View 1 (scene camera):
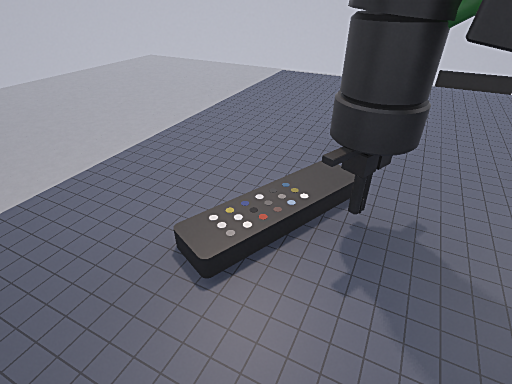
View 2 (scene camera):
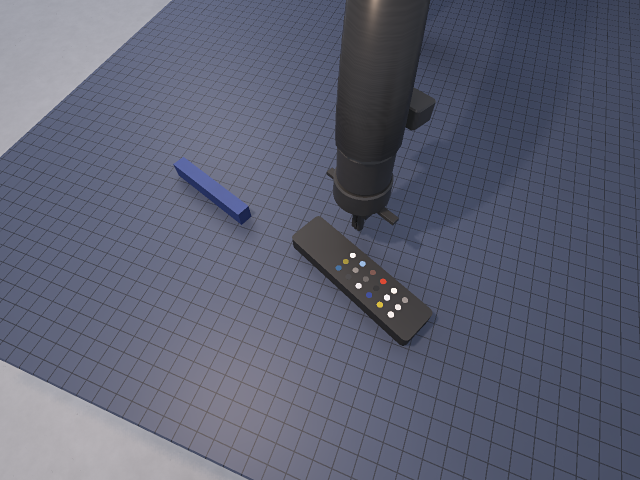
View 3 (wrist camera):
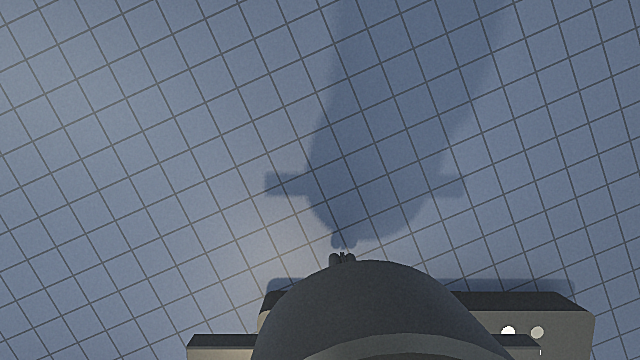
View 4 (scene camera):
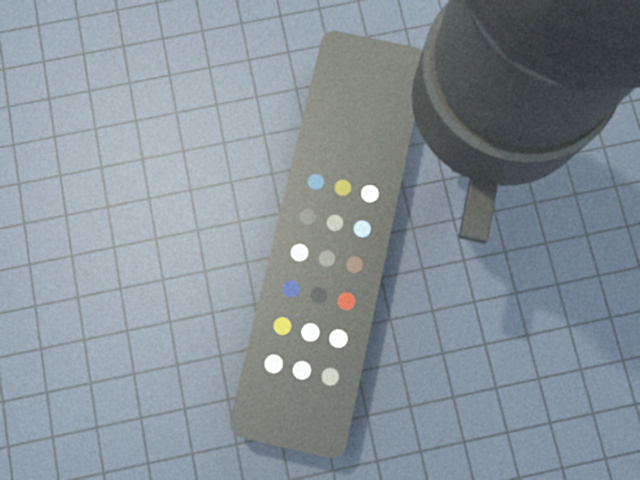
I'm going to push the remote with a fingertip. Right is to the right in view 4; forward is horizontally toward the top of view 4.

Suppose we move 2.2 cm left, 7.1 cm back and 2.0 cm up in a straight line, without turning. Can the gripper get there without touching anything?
Yes
